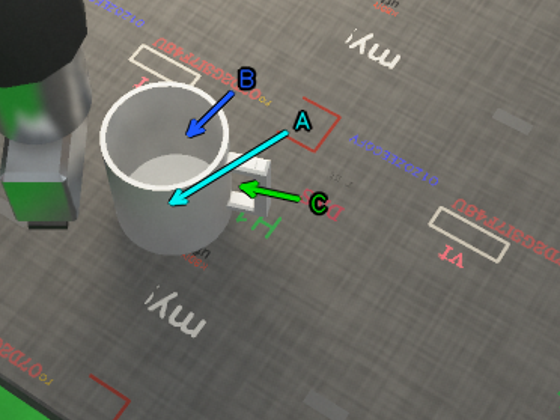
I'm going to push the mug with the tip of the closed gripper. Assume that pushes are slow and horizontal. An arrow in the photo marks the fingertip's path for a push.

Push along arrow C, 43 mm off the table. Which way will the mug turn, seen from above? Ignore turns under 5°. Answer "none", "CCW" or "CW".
none
